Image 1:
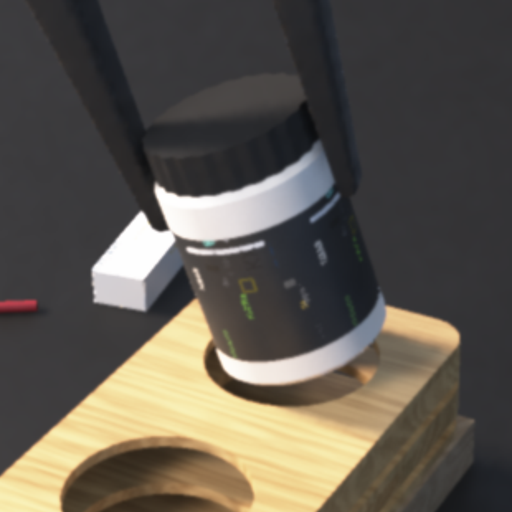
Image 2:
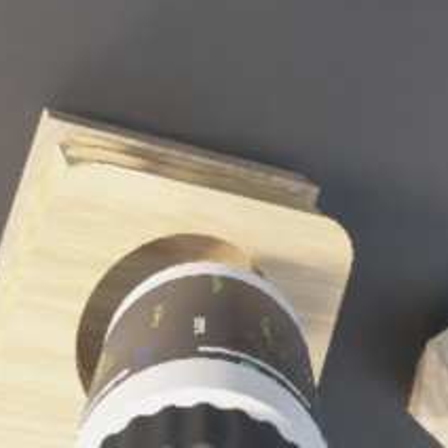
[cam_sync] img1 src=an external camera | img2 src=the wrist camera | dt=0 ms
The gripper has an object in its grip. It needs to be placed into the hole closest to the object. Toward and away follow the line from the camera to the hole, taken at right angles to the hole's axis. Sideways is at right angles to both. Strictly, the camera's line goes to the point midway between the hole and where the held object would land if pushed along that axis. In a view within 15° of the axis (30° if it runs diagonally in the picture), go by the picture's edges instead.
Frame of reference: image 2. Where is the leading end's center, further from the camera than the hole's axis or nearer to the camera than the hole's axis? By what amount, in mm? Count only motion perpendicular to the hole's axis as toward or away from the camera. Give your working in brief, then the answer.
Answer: Image 2: leading end at [206, 360], hole at [179, 336]
Image 1: leading end at [305, 339], hole at [291, 356]
Let g be the gap along the axis, d the offset away from image 2's camera, and s the offset to the right in image 2
s ≈ 2.9 mm
In image 2 it looks 7.8 mm out along the axis: 0.47 g + 0.88 d - 0.01 s = 7.8
In image 1 it looks 4.7 mm out along the axis: 0.83 g - 0.54 d + 0.15 s = 4.7
Solving: g = 8.1 mm, d = 4.6 mm
Answer: further, 4.6 mm
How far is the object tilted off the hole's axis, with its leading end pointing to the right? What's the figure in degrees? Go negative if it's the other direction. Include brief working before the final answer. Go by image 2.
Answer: Leading end at [206, 360]
30 mm back along its center line: [202, 433]
If it were straight, that would be at [244, 429]
The difference has a component of 38.9 px to the left
At about 5.1 px/mm, that's 38.9 / 5.1 = 7.6 mm
Its tail end leans asin(7.6 / 30) = 15° that way, so its leading end points to the right
Answer: 15
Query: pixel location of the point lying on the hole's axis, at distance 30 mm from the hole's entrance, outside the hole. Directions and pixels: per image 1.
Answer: [289, 266]
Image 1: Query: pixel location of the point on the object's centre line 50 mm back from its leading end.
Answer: [250, 187]
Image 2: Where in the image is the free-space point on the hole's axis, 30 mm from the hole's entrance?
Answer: [211, 399]
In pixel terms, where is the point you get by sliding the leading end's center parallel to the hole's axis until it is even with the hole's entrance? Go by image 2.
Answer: [197, 345]
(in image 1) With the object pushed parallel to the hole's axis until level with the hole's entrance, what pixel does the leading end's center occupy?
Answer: [305, 362]
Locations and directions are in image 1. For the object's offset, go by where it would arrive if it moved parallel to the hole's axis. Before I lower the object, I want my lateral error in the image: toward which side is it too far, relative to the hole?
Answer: The right.
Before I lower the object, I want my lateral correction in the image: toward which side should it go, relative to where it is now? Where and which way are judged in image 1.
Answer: The left.
